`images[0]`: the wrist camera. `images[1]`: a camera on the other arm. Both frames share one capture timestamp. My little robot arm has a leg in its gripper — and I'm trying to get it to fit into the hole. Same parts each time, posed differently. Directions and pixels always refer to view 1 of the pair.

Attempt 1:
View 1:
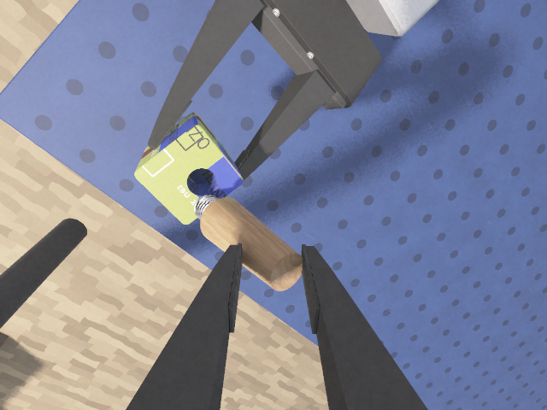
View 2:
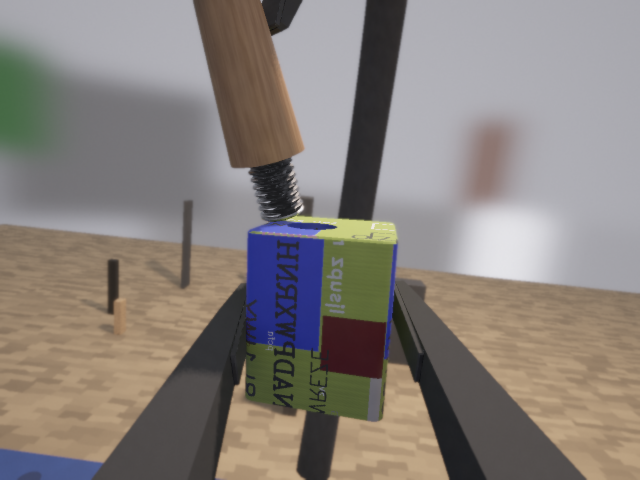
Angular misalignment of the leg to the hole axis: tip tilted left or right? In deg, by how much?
left, 21°

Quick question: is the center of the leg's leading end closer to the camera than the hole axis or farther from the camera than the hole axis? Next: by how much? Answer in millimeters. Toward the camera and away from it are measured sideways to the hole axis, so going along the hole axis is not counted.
farther, 14.2 mm

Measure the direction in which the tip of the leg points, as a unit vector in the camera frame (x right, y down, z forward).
[-0.57, -0.33, 0.75]

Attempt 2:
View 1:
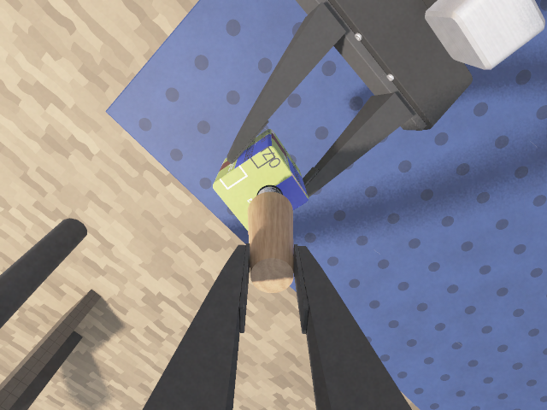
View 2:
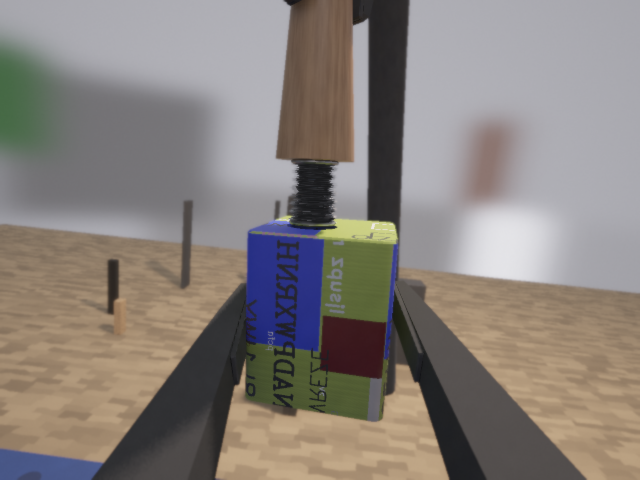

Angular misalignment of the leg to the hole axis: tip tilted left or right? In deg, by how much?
0°

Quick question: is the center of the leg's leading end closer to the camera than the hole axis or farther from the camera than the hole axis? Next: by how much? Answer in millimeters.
0.0 mm

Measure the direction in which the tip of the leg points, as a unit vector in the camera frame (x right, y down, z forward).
[0.00, -0.41, 0.91]

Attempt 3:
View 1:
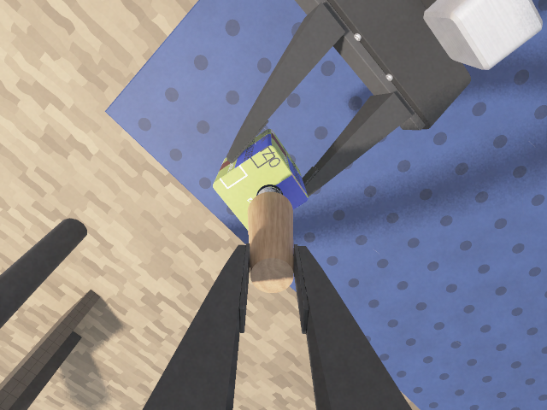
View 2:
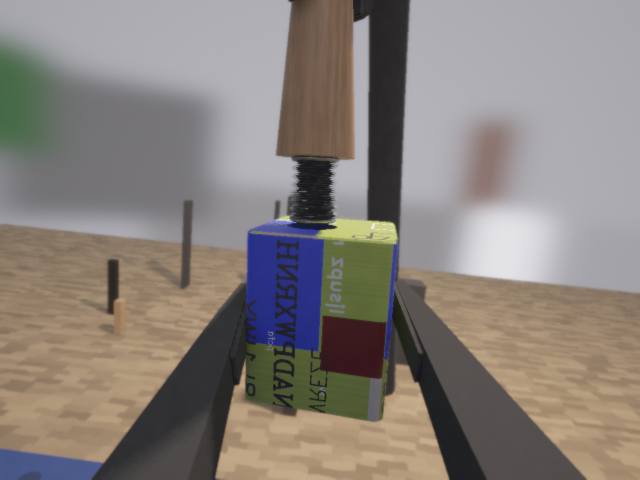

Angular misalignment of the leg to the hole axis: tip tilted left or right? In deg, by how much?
0°

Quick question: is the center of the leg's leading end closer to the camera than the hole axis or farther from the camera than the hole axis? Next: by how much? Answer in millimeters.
0.0 mm

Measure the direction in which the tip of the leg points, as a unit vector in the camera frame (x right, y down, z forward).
[0.00, -0.41, 0.91]
